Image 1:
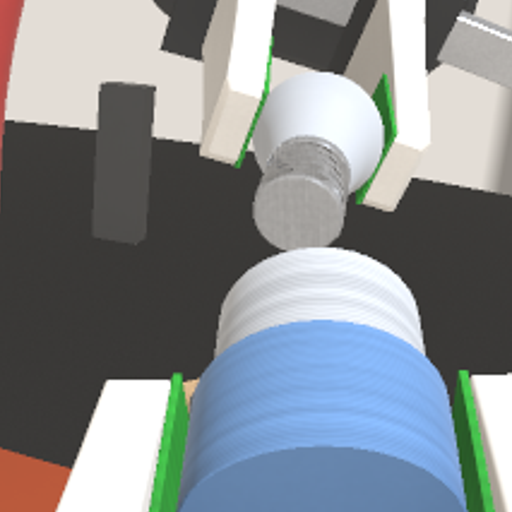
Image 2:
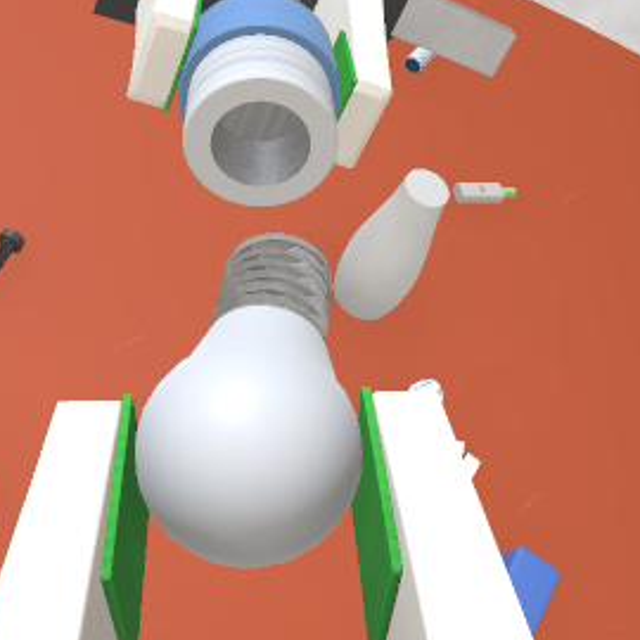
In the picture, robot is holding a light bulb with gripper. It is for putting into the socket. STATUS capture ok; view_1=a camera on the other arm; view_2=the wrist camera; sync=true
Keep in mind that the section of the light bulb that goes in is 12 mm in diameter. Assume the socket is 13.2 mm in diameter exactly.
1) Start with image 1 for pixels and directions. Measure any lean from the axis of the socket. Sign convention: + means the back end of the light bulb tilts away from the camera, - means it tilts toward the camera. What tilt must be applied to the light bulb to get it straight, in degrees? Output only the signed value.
-2
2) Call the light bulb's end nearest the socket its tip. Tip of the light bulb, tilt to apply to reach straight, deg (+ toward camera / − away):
-2°
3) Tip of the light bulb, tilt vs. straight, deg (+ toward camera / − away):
2°
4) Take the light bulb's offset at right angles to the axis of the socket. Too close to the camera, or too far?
Too far.
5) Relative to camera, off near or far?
Far
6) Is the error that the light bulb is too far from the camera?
Yes
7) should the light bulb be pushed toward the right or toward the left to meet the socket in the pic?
toward the right
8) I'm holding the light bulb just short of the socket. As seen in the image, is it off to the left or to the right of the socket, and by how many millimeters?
To the left, 2.5 mm
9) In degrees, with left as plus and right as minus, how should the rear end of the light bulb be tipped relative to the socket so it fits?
+7°
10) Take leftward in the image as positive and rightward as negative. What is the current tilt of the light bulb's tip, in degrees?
7°
